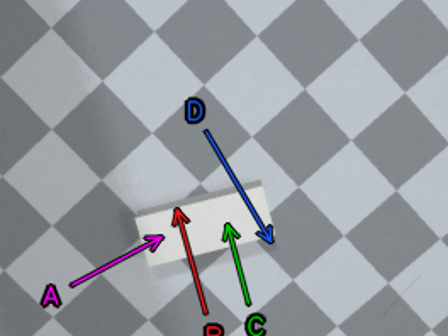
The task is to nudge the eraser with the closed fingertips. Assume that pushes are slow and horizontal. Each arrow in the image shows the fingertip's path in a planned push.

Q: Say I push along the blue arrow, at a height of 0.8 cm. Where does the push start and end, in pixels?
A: From (206, 131) to (270, 241)

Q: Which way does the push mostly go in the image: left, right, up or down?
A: down

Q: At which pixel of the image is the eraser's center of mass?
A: (205, 222)

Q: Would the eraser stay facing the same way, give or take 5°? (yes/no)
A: no
